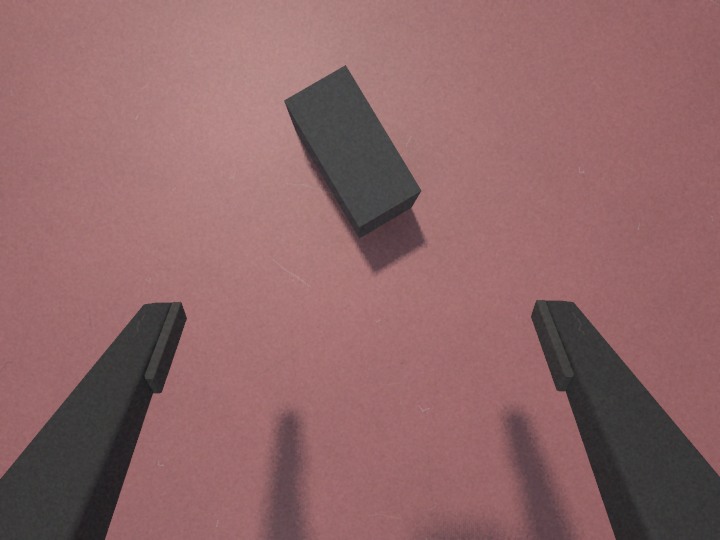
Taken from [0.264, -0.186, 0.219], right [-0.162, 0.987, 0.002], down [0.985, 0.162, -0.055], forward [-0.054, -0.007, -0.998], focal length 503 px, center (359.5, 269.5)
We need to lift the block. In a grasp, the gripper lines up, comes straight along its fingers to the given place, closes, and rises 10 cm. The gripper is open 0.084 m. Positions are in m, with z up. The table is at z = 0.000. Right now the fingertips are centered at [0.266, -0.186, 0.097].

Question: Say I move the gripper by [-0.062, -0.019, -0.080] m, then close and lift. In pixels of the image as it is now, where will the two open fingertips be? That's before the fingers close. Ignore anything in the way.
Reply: [234, 146] and [441, 145]

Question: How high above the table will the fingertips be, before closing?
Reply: 0.018 m

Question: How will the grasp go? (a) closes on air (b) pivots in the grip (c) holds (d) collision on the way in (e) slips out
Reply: c
